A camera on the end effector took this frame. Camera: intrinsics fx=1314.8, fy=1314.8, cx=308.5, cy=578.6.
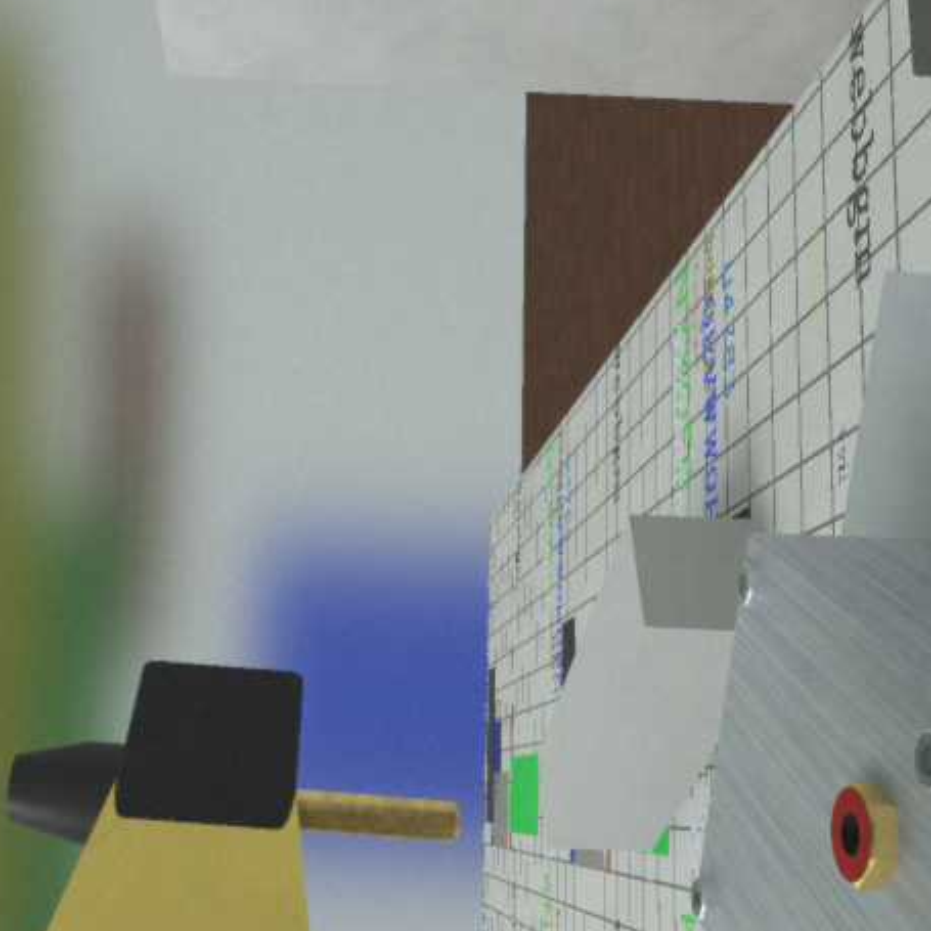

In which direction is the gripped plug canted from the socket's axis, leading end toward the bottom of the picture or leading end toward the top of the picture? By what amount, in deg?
Down, 2°

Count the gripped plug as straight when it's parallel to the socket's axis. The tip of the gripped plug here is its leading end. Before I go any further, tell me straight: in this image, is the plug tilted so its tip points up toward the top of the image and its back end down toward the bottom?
No

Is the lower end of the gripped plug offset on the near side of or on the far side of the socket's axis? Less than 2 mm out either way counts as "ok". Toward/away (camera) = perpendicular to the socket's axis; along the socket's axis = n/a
ok

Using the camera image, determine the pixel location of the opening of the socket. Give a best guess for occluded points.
(850, 834)

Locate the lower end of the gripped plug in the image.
(458, 822)

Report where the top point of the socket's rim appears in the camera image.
(849, 812)

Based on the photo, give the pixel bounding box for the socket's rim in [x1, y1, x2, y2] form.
[841, 812, 860, 856]

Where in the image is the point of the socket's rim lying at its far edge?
(841, 834)

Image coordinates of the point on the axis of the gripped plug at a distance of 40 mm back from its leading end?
(52, 790)

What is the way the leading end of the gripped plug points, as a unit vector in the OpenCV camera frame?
[1.00, 0.08, 0.01]

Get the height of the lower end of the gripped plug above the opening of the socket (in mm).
38.9 mm

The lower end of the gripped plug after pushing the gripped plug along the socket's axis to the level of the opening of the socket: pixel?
(852, 837)
